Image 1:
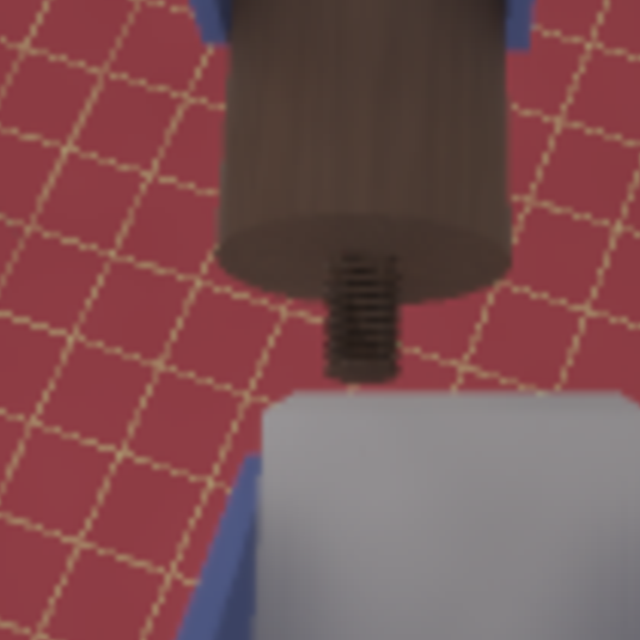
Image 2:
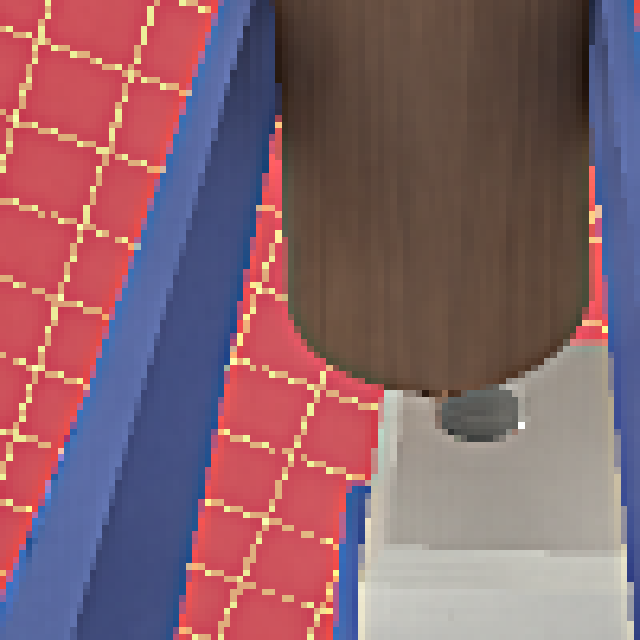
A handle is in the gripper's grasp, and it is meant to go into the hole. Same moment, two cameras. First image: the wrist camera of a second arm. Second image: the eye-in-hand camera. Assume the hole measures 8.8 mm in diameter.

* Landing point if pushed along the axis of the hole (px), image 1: [360, 440]
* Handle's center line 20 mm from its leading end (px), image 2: [437, 217]
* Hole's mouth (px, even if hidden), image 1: [401, 447]
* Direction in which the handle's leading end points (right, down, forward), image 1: [0.00, 0.97, -0.25]
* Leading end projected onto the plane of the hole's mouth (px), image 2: [442, 423]
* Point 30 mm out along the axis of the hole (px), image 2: [480, 166]
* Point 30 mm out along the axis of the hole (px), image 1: [407, 171]
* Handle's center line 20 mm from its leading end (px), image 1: [365, 186]
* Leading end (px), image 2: [441, 373]
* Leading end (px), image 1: [362, 375]
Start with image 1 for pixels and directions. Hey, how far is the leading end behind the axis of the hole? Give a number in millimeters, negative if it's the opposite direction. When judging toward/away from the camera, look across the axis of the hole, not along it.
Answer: -2.5
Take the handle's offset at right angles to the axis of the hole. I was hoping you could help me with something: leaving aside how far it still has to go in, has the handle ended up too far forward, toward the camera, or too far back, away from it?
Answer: forward
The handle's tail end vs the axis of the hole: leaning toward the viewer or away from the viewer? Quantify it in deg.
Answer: Toward, 2.4°
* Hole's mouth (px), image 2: [480, 405]
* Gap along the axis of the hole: 6.7 mm
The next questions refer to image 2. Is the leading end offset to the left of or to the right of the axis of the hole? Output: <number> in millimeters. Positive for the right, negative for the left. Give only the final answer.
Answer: -4.1
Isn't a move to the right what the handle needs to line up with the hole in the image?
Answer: Yes
